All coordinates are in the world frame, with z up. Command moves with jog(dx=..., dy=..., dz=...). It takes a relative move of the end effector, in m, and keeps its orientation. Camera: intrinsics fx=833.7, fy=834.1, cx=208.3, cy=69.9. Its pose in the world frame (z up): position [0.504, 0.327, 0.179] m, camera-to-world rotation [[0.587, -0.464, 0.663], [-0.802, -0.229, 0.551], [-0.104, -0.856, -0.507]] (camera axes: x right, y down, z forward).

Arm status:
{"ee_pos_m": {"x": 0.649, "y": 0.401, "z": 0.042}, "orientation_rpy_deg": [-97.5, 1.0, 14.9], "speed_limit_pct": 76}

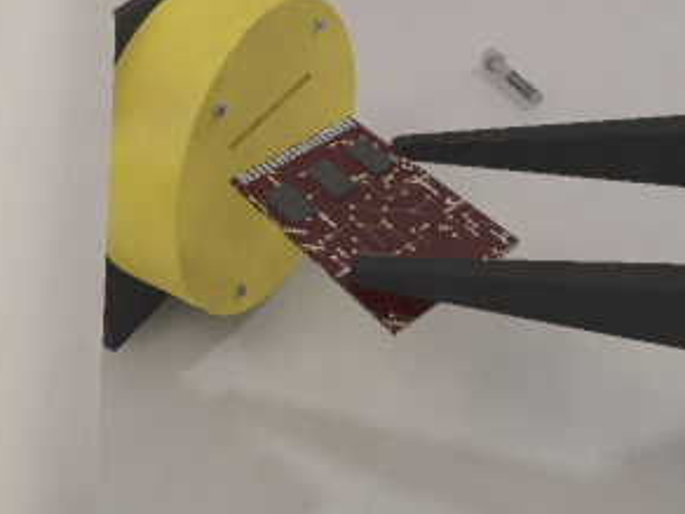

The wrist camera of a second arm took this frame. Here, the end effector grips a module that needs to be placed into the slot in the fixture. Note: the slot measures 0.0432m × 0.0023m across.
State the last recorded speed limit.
76%
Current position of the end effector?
{"x": 0.649, "y": 0.401, "z": 0.042}
